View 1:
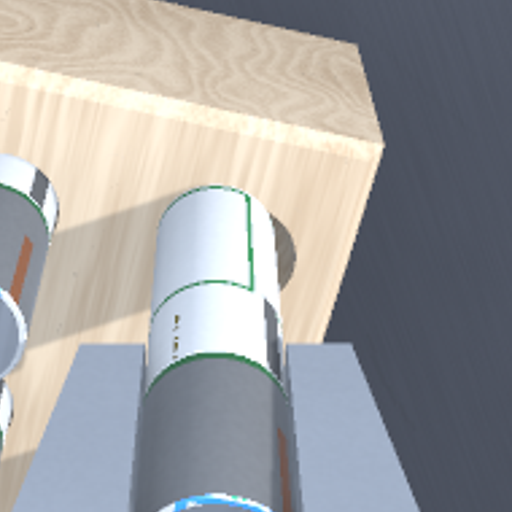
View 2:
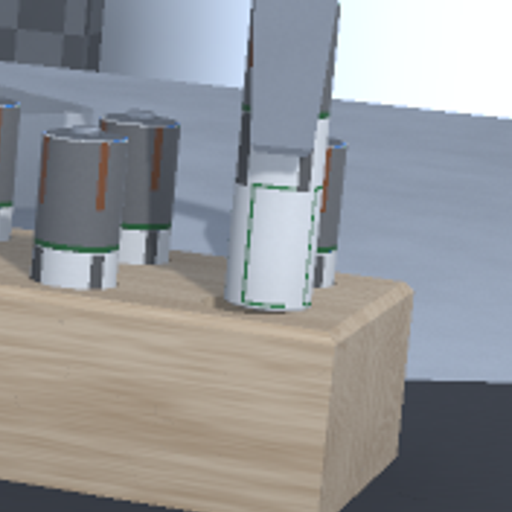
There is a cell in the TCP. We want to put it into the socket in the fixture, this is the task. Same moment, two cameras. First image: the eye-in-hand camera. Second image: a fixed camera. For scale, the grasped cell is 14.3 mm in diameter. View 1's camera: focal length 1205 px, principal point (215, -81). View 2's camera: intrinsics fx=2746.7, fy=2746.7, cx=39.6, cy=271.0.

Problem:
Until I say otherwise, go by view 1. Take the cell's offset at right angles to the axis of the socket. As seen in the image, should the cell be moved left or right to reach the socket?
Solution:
Right
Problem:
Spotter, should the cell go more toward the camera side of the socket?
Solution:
No
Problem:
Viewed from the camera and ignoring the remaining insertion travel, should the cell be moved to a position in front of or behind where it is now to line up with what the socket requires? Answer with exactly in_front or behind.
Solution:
behind
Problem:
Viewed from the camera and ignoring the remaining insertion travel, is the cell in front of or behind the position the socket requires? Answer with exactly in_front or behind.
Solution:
in_front
